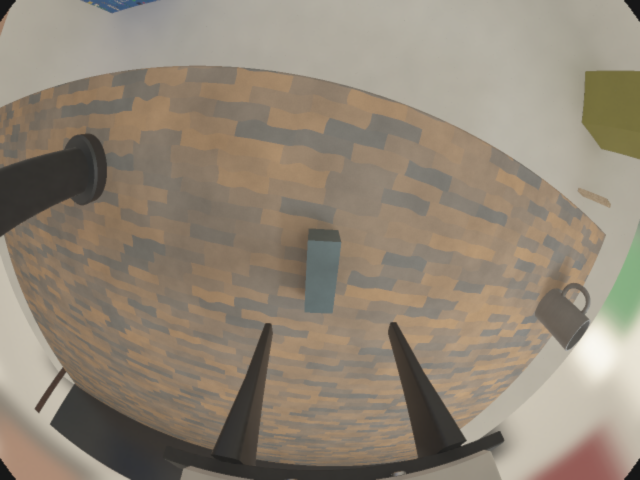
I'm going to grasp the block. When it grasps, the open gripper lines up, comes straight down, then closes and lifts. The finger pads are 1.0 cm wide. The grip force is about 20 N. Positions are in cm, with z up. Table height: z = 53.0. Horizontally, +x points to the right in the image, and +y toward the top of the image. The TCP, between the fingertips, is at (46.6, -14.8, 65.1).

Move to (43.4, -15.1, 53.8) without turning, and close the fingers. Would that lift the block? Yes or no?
No

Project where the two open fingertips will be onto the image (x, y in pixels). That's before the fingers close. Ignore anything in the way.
(259, 247) and (326, 248)

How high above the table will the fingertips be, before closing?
0.8 cm

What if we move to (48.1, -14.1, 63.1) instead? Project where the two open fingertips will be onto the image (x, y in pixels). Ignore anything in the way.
(301, 297) and (405, 295)

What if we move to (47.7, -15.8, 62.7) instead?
(295, 313) and (393, 312)

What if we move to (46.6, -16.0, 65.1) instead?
(274, 341) and (385, 340)

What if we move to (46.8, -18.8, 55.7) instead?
(293, 290) and (361, 290)
